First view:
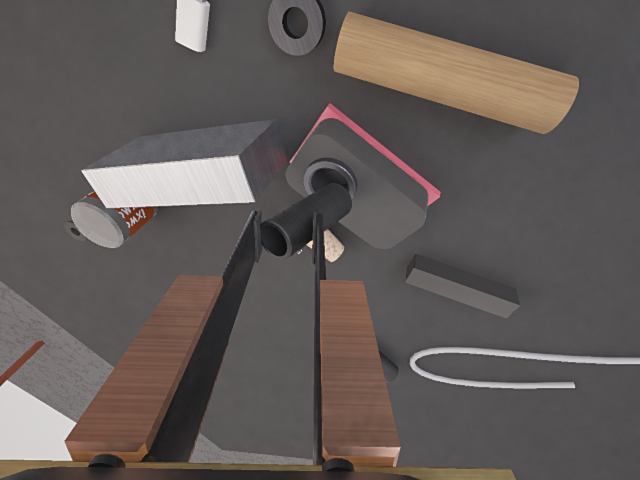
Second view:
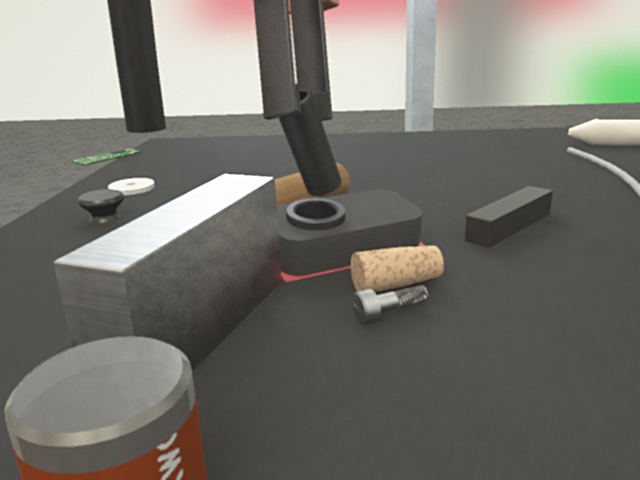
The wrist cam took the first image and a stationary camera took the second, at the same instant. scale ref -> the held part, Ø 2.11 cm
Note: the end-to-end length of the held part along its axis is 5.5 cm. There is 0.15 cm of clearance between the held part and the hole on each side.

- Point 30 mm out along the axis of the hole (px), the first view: [312, 216]
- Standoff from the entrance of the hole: 11.9 mm
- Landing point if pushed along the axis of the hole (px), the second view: [324, 204]
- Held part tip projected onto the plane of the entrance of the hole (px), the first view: [342, 188]
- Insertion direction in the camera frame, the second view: [-0.01, 0.89, 0.46]
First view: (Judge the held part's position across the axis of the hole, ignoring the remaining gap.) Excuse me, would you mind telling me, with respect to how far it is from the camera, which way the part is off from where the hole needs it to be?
Too near the camera
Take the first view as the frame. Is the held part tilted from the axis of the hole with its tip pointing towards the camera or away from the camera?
Away
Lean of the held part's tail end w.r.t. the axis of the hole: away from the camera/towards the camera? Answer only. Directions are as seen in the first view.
Towards
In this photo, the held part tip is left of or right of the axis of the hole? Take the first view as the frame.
Right
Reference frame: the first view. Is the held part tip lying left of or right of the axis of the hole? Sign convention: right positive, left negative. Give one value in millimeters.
8.1
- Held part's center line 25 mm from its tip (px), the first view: [311, 216]
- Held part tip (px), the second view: [324, 185]
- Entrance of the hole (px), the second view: [315, 209]
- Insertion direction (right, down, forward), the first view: [0.31, -0.67, 0.67]
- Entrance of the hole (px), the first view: [328, 186]
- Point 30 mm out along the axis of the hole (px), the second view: [316, 159]
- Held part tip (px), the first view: [336, 200]
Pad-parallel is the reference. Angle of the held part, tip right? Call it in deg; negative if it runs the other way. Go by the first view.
35.7
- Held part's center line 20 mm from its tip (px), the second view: [313, 155]
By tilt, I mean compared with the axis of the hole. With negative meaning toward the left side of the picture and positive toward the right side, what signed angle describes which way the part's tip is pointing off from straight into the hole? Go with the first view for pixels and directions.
+20.0°
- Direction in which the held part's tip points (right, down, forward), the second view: [0.30, 0.77, 0.57]
